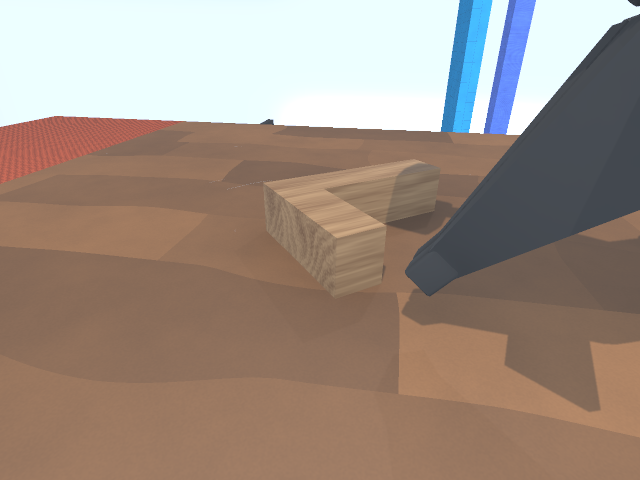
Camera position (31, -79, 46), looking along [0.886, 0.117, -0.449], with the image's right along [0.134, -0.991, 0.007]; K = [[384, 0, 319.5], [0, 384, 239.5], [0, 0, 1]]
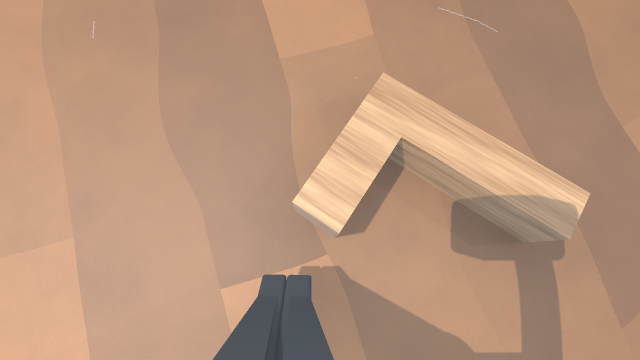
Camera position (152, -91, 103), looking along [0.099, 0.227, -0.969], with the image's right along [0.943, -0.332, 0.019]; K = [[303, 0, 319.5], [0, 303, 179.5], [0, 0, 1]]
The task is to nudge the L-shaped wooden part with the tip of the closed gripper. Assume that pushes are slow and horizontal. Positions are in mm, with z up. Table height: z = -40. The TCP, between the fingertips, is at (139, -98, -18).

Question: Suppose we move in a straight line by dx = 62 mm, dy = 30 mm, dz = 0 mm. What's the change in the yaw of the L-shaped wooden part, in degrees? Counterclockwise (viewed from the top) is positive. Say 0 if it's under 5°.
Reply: -11
